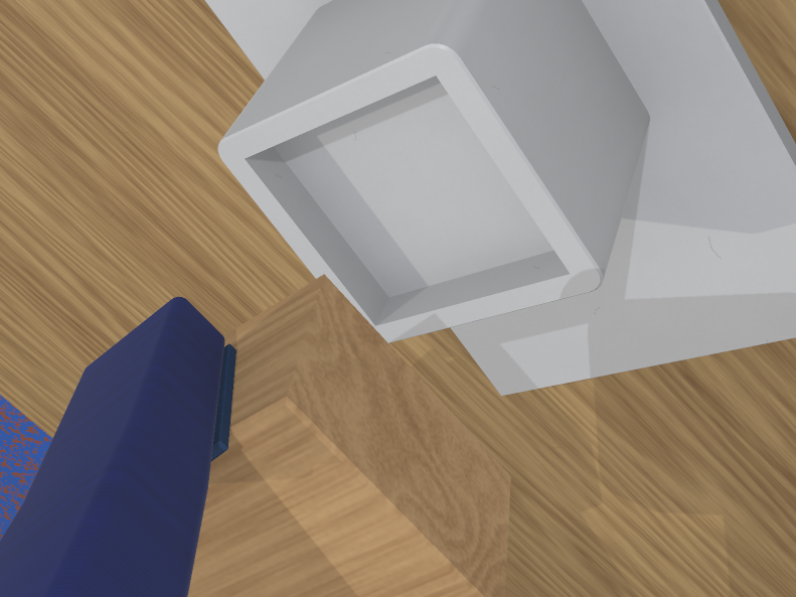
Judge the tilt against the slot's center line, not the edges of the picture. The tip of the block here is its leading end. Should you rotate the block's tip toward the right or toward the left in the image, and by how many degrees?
Toward the right, 8°
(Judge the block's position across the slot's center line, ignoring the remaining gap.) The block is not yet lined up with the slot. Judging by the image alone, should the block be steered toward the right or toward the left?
Toward the left
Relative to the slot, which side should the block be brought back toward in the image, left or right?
Left
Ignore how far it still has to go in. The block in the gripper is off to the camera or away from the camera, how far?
To the camera, 4.8 mm.
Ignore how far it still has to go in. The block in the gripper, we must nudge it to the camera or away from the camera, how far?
Away from the camera, 4.8 mm.
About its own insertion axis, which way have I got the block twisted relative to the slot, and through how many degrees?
Counterclockwise, through 6 degrees.
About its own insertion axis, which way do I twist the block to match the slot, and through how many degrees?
Clockwise, through 6 degrees.
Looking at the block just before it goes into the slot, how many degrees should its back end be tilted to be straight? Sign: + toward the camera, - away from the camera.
-13°
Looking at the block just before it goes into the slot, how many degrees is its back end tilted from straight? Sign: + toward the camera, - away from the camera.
+13°
